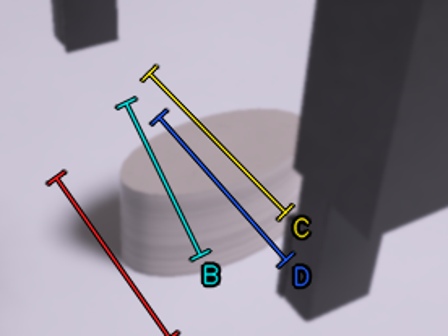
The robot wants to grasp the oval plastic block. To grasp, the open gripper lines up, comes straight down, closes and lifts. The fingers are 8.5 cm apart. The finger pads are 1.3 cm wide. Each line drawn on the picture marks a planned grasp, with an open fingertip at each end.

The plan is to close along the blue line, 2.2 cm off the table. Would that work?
Yes.
